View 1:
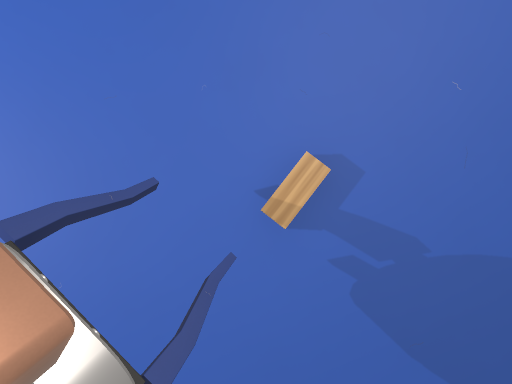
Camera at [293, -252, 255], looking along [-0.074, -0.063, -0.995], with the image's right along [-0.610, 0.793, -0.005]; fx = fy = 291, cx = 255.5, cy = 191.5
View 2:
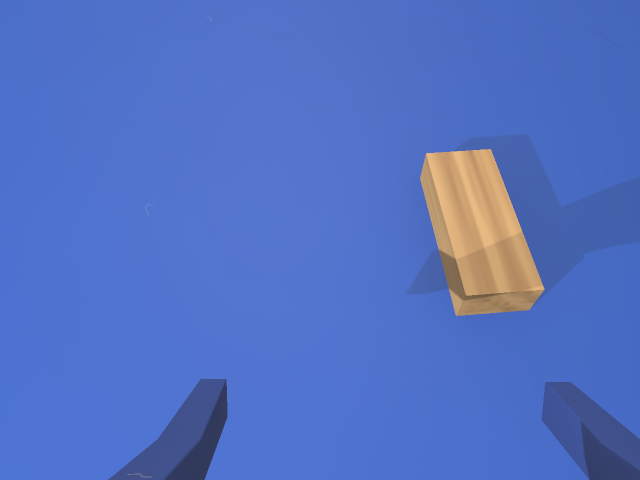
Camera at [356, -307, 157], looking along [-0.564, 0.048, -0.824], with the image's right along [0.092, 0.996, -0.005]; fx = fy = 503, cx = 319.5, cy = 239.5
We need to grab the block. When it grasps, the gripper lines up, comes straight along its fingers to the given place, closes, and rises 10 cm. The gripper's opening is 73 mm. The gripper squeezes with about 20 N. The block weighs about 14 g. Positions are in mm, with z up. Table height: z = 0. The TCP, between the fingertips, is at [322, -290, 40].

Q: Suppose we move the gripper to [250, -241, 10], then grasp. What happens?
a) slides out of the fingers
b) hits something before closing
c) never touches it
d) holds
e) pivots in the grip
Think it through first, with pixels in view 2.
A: Open fingertips: [374, 214] and [575, 215]
Their height above the table: 10 mm
Way in: clear.
The fingers overlap it by 11 mm from their tips.
Width at the pads: 26 mm
Once gripped, the pads press on it about 5° from head-on.
Weight: about 14 g
Center of mass: [474, 227]
The pads can hold that.
Answer: d

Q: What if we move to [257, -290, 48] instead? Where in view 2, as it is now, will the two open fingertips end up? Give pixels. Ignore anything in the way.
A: [224, 165] and [475, 166]
